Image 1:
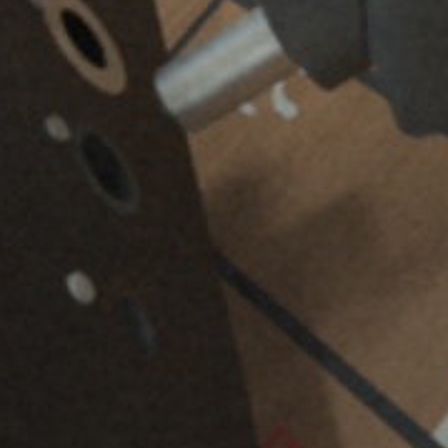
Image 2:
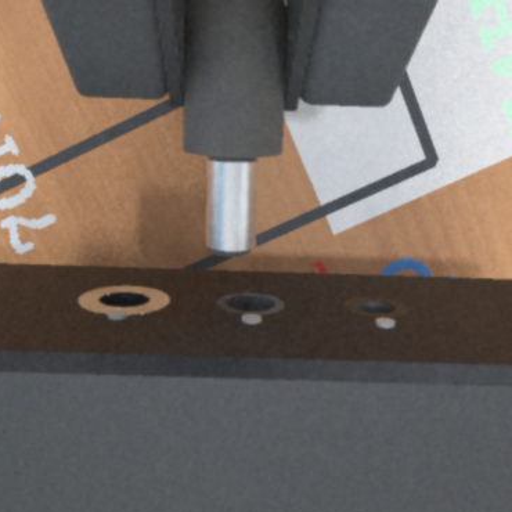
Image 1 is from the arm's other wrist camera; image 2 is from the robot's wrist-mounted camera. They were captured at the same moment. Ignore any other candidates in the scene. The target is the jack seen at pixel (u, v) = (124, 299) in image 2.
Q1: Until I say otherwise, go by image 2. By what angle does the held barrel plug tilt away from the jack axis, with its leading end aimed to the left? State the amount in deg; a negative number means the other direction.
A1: 0
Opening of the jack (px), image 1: (83,38)
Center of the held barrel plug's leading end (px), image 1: (169,107)
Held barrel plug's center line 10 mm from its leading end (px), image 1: (282,36)
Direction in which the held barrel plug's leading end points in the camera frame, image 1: [-0.84, 0.52, 0.15]
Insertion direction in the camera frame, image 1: [-0.84, 0.52, 0.17]
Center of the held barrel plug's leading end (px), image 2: (230,252)
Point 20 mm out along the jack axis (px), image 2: (121,116)
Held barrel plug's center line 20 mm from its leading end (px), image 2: (235,62)
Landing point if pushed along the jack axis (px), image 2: (229,301)
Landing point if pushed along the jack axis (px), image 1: (106,147)
